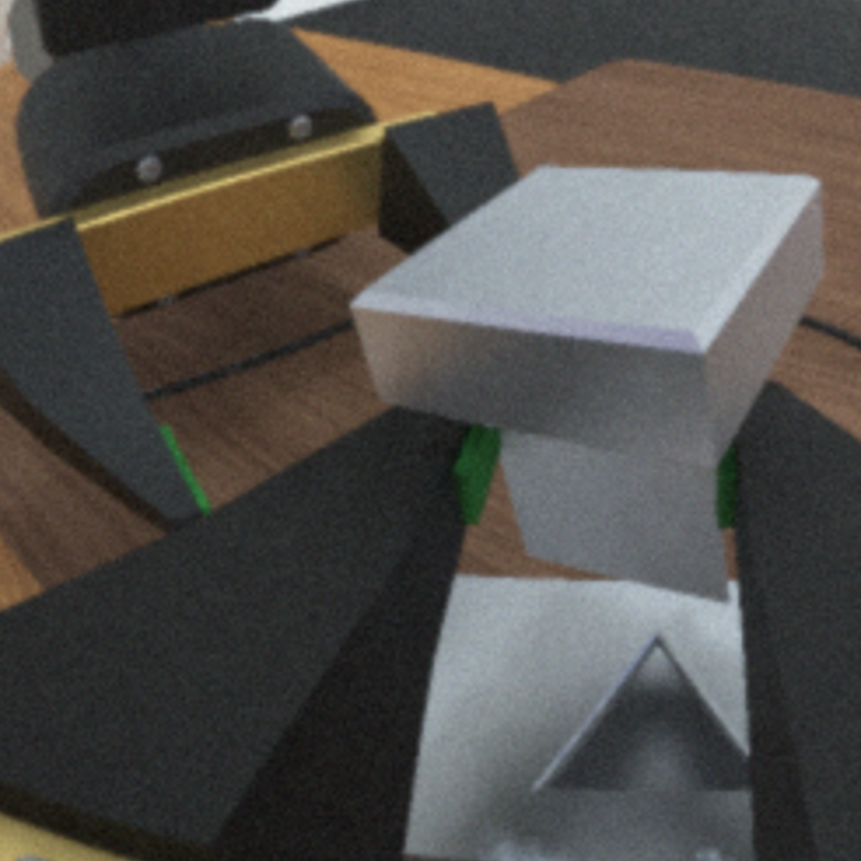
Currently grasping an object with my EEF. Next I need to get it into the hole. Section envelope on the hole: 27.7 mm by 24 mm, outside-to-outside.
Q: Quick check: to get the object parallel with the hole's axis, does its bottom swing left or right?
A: Left
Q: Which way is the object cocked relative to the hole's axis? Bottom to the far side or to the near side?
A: Near side
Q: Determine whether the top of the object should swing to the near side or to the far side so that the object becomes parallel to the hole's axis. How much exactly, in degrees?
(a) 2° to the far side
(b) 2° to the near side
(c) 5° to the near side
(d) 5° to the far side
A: c
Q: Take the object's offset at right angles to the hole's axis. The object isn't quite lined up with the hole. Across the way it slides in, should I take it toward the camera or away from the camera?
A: toward
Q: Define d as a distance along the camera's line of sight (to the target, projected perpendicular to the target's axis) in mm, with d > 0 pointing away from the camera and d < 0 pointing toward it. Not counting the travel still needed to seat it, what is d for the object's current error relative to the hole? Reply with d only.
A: 14
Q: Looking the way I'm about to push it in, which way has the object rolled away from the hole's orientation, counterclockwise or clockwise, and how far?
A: Clockwise, 23°.
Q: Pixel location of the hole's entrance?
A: (656, 733)
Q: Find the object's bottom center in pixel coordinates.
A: (650, 537)
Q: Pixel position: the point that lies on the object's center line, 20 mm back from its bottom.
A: (625, 397)
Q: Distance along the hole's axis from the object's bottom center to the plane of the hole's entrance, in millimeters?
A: 22 mm
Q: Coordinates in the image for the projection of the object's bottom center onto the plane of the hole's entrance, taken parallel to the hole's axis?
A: (652, 643)
